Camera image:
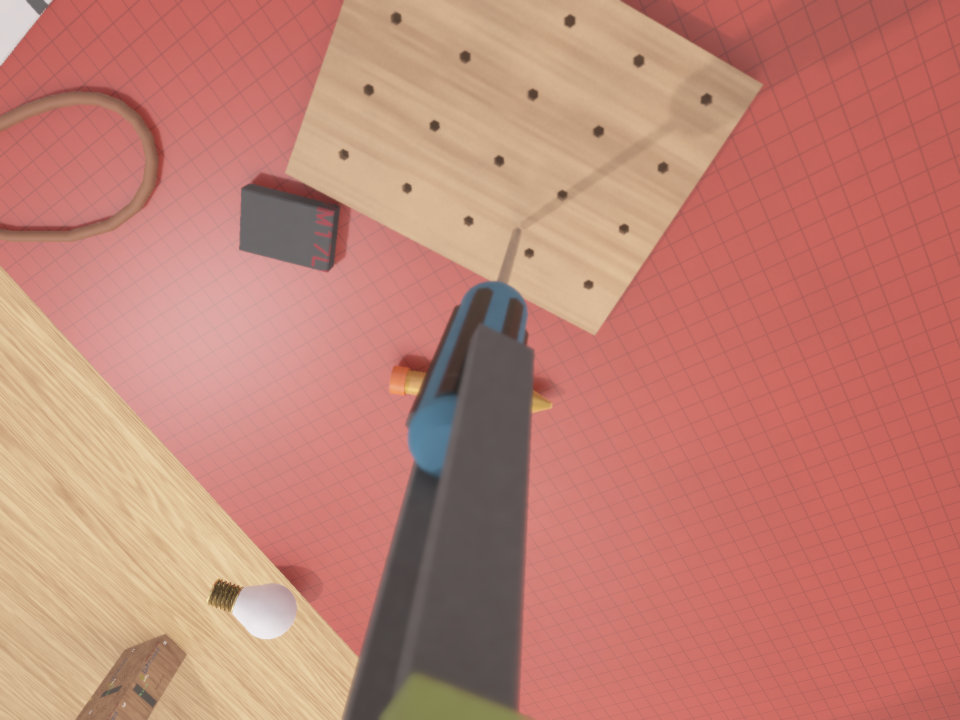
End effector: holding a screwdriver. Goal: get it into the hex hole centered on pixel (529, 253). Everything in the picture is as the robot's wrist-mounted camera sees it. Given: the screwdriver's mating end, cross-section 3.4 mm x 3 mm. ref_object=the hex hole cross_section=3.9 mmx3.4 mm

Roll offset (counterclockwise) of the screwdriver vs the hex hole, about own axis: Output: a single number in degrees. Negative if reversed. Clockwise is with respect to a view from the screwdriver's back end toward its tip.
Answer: 0
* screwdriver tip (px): (517, 231)
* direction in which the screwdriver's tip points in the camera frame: [0.13, -0.46, 0.88]
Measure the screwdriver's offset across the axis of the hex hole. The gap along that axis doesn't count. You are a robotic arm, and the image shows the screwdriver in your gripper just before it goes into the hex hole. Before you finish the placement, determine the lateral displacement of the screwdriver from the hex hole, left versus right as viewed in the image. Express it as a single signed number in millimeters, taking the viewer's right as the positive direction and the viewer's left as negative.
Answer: -6.0 mm
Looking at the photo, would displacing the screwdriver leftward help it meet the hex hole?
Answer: No
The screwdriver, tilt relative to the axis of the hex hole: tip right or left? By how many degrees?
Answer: 0 degrees
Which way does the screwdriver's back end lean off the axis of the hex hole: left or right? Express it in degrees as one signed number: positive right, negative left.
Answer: 0
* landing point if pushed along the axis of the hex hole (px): (518, 229)
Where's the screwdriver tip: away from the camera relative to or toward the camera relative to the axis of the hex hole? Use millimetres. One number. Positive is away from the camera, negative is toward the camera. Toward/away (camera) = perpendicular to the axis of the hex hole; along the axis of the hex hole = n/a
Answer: -7.6
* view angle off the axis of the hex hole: 20 degrees
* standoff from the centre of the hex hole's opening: 3.1 mm
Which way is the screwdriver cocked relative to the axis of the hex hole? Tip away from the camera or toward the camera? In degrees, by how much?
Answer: away, 1 degree
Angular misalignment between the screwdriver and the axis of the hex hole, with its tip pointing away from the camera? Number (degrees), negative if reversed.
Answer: 1
